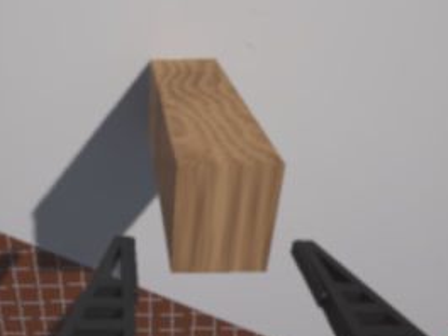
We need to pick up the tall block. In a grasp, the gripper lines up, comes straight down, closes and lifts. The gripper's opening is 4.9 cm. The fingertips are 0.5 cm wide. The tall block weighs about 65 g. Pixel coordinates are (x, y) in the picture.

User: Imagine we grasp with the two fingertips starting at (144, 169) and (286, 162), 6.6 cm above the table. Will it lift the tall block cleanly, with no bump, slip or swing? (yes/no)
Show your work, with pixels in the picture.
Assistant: Way in: clear.
The fingers overlap it by 2.9 cm from their tips.
Width at the pads: 2.9 cm
Once gripped, the pads press on it head-on.
Weight: about 65 g
Center of mass: (197, 145), 0.2 cm horizontally from the middle of where it's gripped
The pads can hold that.
Answer: yes
